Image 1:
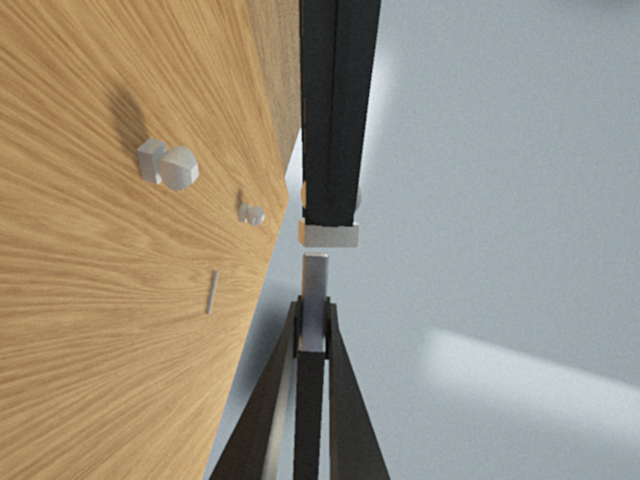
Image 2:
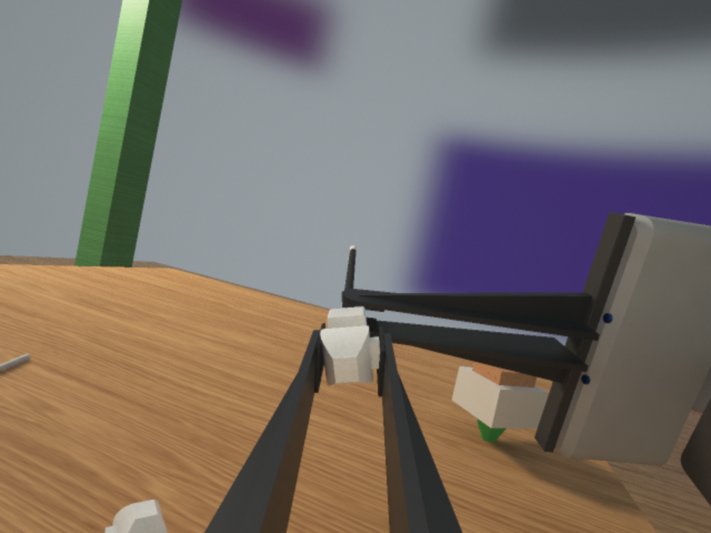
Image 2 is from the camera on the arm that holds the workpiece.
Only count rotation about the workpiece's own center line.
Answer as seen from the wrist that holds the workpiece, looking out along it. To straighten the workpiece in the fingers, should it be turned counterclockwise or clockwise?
clockwise
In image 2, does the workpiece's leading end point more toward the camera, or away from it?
away
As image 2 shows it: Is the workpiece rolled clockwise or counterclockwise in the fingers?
counterclockwise
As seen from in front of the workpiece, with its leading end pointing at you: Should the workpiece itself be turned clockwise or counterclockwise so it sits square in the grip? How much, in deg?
8° counterclockwise
